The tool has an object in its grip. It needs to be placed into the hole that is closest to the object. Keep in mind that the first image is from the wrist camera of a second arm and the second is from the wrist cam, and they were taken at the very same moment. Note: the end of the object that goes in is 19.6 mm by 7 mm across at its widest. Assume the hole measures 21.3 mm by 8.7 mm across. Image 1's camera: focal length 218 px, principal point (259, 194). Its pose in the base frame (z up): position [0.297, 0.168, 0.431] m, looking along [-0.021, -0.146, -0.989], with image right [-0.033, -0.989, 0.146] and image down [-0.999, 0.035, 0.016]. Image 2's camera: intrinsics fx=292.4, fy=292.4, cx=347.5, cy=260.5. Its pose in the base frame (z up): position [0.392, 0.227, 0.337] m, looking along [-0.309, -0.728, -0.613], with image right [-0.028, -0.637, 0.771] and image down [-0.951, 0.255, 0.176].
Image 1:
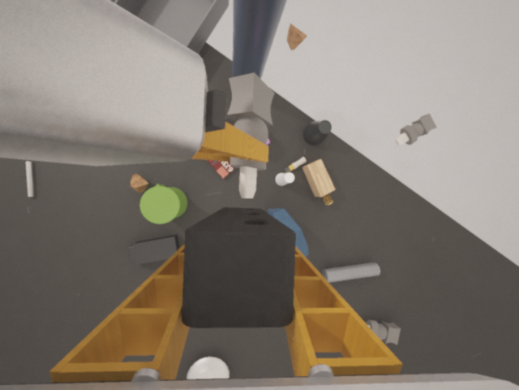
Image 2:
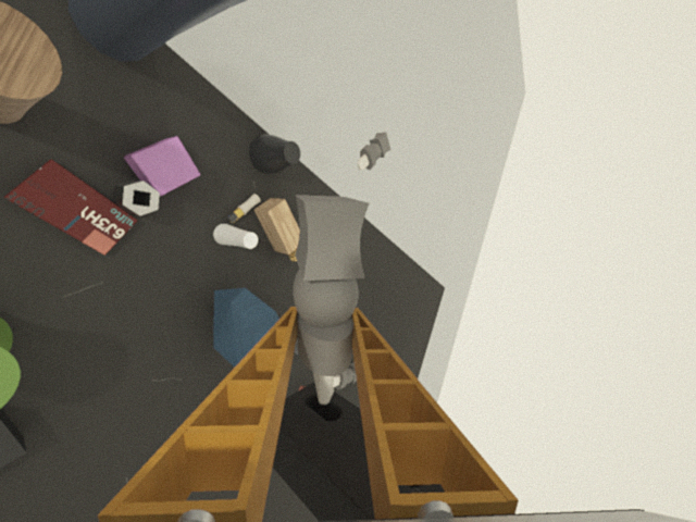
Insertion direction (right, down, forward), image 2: [0.00, 0.97, 0.24]

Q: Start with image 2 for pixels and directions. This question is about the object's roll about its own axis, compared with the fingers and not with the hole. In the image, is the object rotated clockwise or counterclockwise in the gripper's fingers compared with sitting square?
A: counterclockwise

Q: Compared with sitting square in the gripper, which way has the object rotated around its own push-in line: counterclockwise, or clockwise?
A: It has rotated counterclockwise, by 11 degrees.
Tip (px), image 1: (247, 198)
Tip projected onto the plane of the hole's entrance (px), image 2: (322, 410)

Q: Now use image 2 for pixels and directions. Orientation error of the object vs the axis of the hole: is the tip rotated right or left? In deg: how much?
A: Left, 2 degrees
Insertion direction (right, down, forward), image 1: [-0.04, 1.00, -0.01]
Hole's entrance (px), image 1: (248, 209)
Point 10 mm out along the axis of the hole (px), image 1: (249, 196)
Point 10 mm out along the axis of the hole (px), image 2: (321, 387)

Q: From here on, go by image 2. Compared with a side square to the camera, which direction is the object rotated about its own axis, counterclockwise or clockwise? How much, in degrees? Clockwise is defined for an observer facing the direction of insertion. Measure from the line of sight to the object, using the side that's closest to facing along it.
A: Counterclockwise, 11 degrees
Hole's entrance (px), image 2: (322, 405)

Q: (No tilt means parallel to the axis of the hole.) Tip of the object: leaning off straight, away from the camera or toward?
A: Away

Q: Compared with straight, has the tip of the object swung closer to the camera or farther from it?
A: farther
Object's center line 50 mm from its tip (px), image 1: (250, 135)
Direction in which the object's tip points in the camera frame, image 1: [-0.05, 1.00, 0.04]
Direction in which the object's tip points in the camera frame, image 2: [-0.05, 0.96, 0.26]
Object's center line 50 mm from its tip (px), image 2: (325, 293)
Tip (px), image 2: (322, 393)
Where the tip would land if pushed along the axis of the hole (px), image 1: (246, 209)

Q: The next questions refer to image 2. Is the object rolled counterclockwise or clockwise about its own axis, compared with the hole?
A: Clockwise

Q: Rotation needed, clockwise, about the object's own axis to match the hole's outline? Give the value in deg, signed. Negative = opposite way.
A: -32

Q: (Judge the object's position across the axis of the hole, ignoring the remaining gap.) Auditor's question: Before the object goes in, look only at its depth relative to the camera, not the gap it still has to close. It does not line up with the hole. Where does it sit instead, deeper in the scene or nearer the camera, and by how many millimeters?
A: Nearer the camera, 3.0 mm

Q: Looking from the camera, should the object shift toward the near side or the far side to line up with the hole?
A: Far side
